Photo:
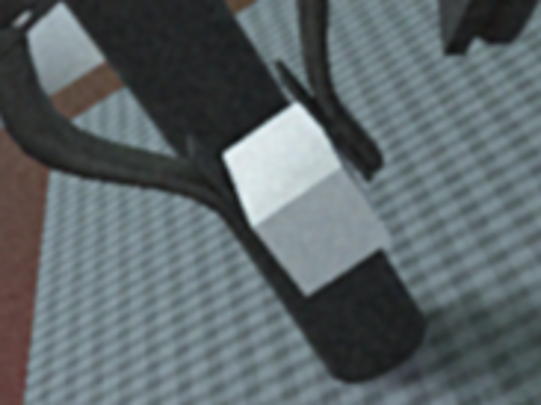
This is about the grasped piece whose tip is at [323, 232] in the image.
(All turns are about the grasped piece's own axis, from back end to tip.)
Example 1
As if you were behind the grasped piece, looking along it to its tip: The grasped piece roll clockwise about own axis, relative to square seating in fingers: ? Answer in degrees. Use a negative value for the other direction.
-6
